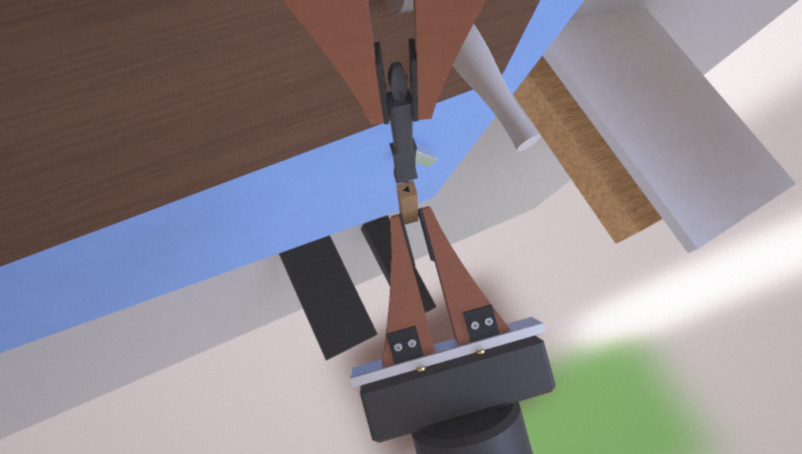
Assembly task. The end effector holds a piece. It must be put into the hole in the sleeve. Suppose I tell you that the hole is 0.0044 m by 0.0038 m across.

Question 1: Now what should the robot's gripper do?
It's lined up and straight, so guide it straight in.
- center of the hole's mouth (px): (406, 189)
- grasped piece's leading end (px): (406, 181)
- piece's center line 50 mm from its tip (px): (400, 118)
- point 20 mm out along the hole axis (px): (405, 170)
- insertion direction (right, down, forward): [0.05, 0.38, 0.92]
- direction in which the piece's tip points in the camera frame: [0.05, 0.39, 0.92]
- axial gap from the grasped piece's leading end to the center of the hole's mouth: 9.3 mm
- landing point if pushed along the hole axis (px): (406, 189)
